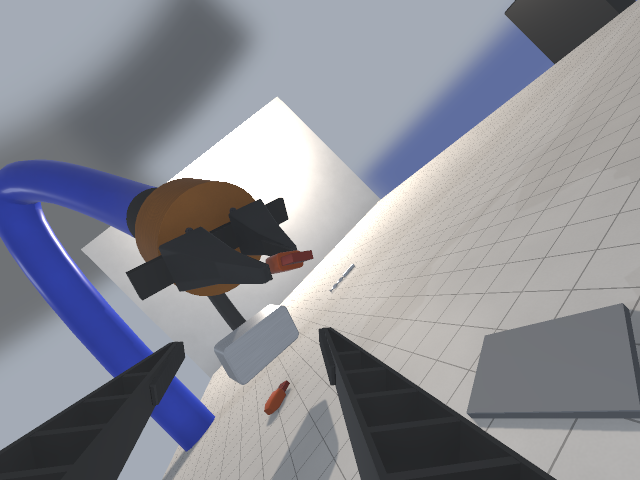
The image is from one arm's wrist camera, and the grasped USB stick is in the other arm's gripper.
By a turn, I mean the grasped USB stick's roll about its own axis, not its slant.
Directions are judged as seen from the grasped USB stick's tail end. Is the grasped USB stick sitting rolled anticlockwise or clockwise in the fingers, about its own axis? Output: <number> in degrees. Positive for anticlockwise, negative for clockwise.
21
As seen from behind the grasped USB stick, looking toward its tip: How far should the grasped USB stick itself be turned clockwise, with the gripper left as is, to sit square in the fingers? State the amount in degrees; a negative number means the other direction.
21
